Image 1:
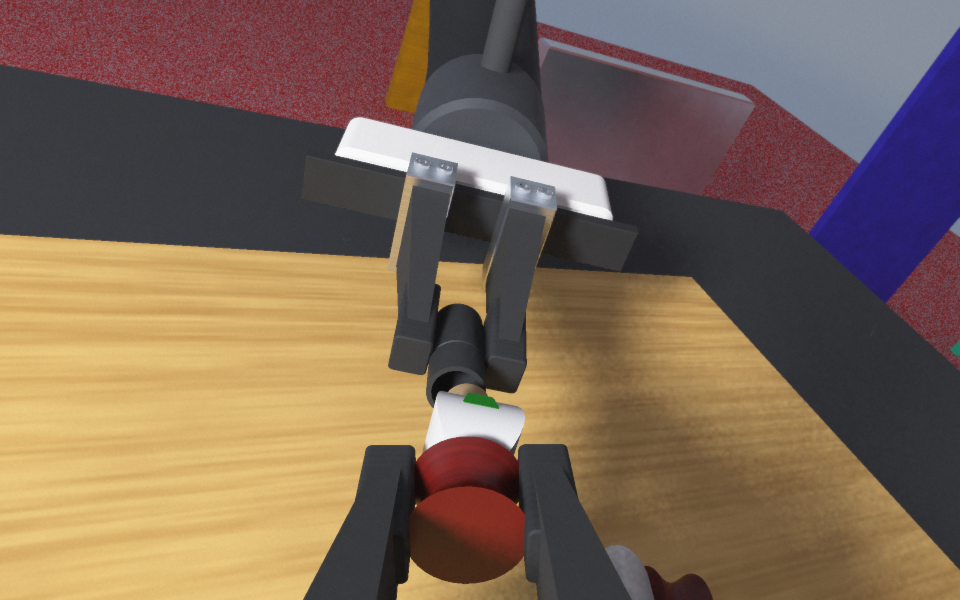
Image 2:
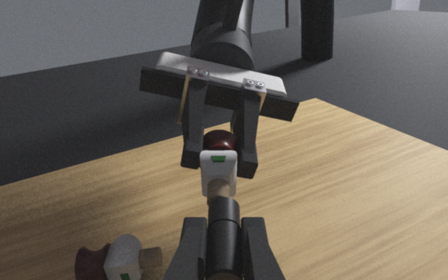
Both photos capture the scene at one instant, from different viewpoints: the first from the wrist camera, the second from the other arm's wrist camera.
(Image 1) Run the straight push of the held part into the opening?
Not yet. Shift the held part 2.9 mm left and 1.0 mm closer to the camera. Then guide it straight in.

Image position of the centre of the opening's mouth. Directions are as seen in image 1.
[456, 392]

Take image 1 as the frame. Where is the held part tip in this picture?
[466, 402]

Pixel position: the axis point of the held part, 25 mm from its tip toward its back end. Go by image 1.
[466, 460]

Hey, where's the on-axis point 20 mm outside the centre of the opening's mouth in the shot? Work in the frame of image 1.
[455, 435]

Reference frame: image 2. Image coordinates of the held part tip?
[218, 203]

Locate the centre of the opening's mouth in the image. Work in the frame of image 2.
[223, 207]

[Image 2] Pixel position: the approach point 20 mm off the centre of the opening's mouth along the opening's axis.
[223, 180]

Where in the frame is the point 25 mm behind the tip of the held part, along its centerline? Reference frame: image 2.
[218, 171]

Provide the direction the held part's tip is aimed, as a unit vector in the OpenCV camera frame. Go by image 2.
[0.00, 0.60, -0.80]

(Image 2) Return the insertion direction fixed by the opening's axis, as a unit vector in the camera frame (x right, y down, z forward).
[0.00, 0.60, -0.80]

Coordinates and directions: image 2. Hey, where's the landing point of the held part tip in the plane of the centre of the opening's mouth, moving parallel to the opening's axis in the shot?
[218, 208]

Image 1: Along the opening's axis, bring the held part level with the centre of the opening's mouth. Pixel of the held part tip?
[466, 395]
